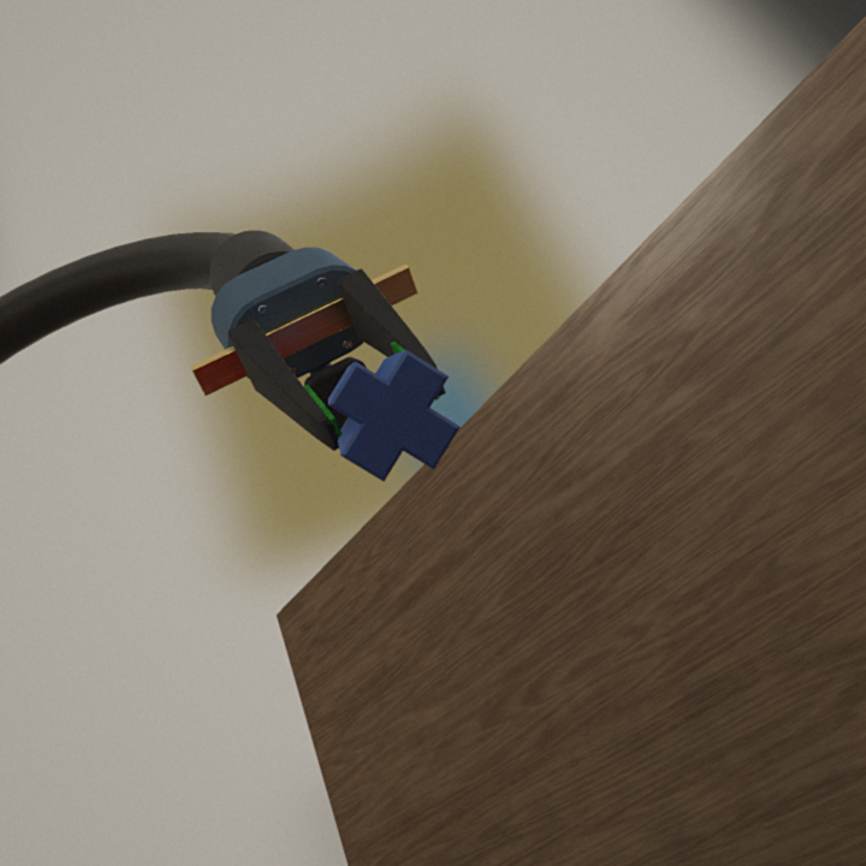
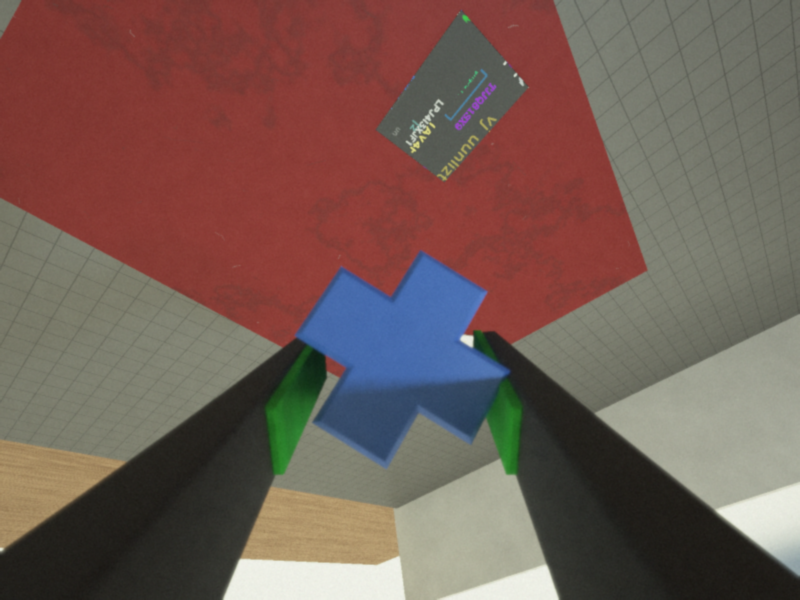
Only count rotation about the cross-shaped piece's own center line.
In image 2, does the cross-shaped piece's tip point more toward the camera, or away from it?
away
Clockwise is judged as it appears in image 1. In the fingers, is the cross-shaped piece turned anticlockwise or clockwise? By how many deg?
32° anticlockwise
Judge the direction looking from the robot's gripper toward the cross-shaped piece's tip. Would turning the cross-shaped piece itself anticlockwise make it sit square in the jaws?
yes
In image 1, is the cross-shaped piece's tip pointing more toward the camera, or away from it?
toward
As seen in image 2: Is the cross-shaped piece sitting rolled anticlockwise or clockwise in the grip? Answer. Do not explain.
clockwise
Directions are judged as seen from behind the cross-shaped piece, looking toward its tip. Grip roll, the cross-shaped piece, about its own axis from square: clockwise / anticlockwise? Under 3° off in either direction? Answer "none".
clockwise
